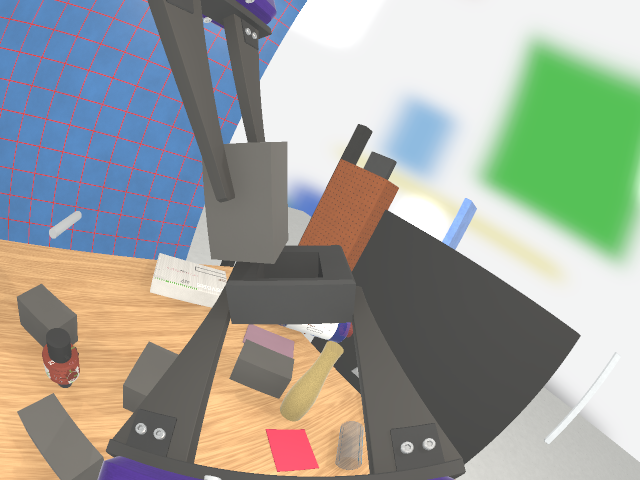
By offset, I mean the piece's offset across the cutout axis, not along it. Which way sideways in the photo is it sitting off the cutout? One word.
left
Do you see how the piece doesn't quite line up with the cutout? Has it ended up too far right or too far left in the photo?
It's ended up too far left.
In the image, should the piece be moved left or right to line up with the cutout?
Right
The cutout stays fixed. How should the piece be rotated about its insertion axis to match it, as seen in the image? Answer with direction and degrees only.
counterclockwise 9.8 degrees
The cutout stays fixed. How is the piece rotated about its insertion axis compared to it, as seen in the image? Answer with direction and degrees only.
clockwise 9.8 degrees
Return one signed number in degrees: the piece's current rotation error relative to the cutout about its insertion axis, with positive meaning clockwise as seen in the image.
9.8
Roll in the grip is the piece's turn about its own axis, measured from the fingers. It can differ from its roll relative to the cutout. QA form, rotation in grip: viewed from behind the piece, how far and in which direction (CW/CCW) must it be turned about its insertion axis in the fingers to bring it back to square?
8.0° CW
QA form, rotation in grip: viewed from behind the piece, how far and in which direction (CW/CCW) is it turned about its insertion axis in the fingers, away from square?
8.0° CCW
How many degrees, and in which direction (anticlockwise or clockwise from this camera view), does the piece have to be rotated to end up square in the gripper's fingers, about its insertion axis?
8.0°, clockwise
